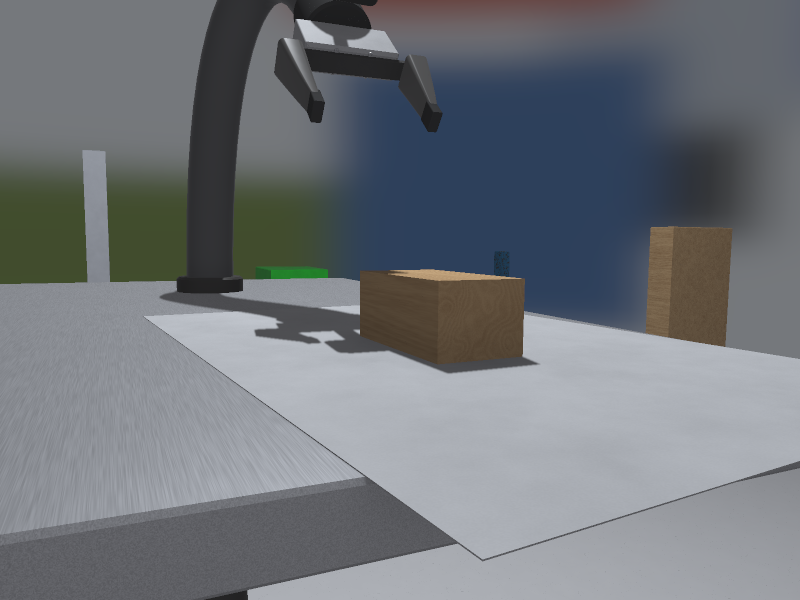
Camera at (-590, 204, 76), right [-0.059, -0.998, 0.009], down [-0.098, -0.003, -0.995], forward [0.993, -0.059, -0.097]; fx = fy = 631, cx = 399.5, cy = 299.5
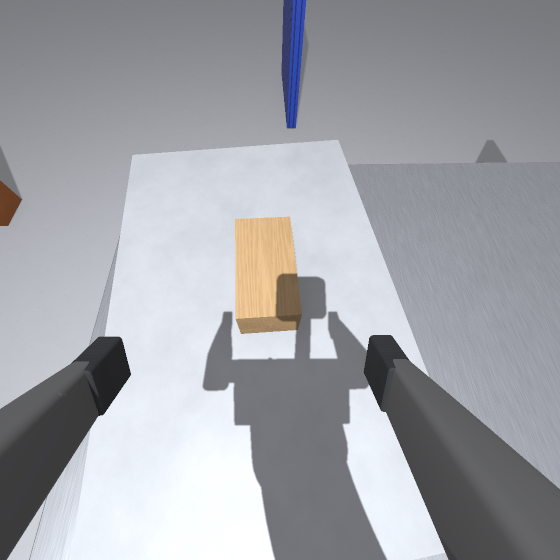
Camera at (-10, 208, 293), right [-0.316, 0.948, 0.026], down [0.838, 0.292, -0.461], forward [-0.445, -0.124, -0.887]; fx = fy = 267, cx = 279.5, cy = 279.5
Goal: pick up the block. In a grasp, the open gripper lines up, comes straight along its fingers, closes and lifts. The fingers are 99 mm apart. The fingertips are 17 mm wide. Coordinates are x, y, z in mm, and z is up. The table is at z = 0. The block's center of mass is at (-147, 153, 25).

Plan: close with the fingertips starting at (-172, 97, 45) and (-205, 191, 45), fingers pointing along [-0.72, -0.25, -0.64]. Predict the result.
It's held firmly, and lifts cleanly.
